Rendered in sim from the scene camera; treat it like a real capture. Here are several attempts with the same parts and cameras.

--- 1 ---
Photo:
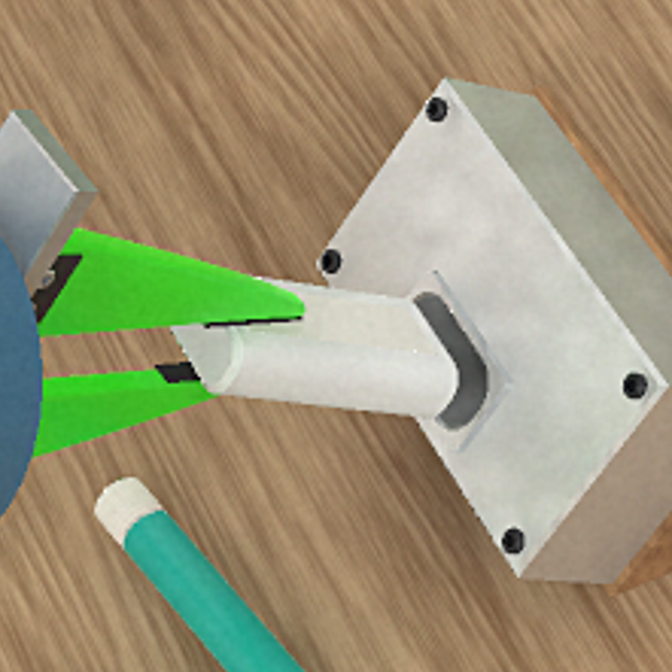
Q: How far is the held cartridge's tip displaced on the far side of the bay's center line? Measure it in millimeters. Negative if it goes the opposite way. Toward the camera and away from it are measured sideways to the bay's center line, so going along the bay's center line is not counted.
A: 0.0
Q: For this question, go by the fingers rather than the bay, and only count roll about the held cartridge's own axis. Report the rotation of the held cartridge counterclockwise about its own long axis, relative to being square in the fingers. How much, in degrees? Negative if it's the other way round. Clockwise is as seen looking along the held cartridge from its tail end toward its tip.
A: 0
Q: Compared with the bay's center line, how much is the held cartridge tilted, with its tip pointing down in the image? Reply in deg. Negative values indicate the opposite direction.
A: 0
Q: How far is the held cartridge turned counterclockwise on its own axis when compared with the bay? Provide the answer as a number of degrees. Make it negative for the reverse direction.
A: 0
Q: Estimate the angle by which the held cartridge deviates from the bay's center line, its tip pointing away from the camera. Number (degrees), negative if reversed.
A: 0
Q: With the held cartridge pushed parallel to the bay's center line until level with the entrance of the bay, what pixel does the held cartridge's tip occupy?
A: [439, 360]
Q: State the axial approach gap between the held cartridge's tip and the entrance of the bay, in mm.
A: 5.6 mm

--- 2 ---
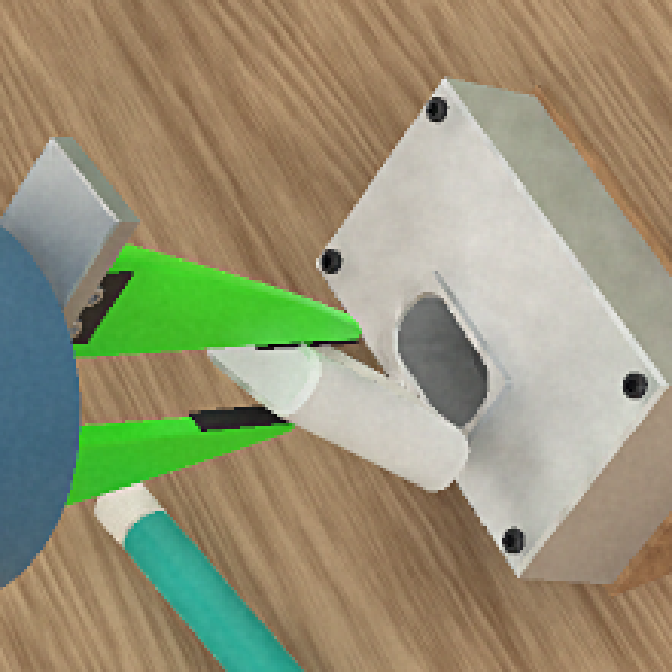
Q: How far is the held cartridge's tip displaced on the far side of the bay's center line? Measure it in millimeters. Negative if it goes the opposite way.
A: -8.1
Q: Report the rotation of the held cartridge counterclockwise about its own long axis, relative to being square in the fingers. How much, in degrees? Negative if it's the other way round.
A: 14
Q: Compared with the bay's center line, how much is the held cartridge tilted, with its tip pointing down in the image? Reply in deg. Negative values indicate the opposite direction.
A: 12
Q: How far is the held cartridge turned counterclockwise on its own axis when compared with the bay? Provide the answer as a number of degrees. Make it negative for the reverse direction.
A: 15
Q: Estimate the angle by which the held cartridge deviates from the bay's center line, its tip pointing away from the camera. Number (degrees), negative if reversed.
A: 14
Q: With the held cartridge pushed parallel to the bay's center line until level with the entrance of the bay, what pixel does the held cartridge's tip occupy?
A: [456, 442]
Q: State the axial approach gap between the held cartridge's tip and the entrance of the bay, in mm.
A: 11.9 mm

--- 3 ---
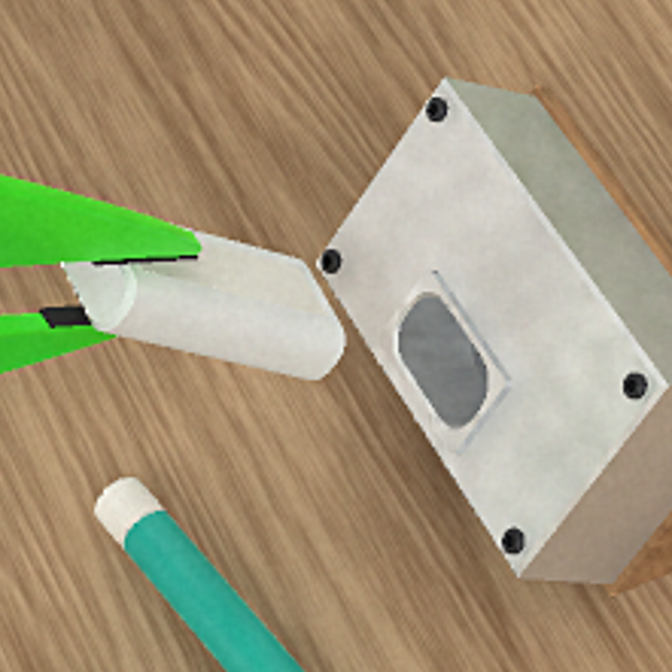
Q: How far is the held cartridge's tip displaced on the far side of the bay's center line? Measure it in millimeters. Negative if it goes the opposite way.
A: 7.2
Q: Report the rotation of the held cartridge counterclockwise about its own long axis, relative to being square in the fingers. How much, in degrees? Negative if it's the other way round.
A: 0
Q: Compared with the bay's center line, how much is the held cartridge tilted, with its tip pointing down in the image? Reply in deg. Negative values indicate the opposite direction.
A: 5
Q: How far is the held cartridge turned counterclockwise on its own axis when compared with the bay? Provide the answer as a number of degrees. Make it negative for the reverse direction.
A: -3
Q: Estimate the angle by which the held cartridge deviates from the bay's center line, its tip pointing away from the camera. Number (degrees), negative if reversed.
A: 4
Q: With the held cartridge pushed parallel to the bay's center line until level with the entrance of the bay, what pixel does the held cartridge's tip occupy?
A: [420, 335]
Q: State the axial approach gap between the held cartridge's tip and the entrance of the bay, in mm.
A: 33.6 mm

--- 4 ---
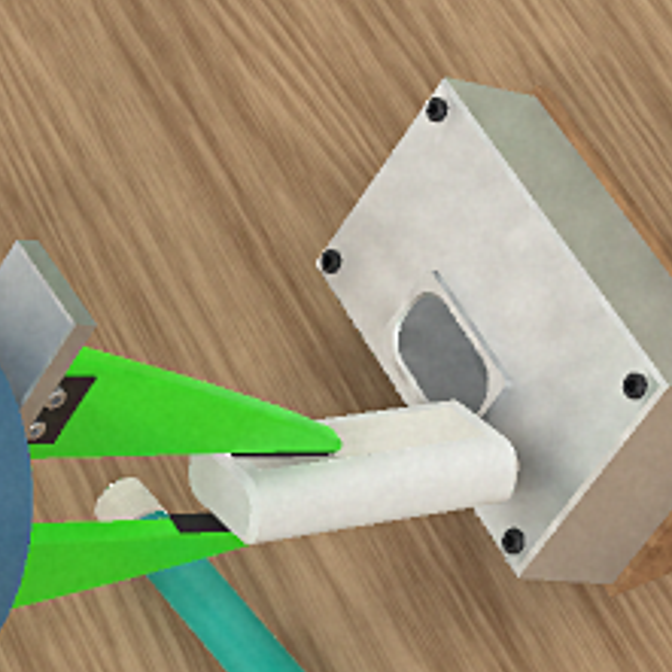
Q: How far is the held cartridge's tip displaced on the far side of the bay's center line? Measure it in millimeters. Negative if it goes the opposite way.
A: -22.1
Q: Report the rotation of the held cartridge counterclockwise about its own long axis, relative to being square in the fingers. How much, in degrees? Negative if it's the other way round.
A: 20
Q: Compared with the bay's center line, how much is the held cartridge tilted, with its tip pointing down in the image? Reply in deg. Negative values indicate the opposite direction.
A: -13
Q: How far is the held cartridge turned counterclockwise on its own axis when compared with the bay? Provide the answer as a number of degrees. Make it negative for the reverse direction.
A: 21
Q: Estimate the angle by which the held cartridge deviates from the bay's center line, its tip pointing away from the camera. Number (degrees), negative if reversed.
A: -12
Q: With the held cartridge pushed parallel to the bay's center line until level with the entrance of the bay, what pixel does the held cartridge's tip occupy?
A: [501, 451]
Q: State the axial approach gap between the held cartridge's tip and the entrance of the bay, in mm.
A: 5.5 mm
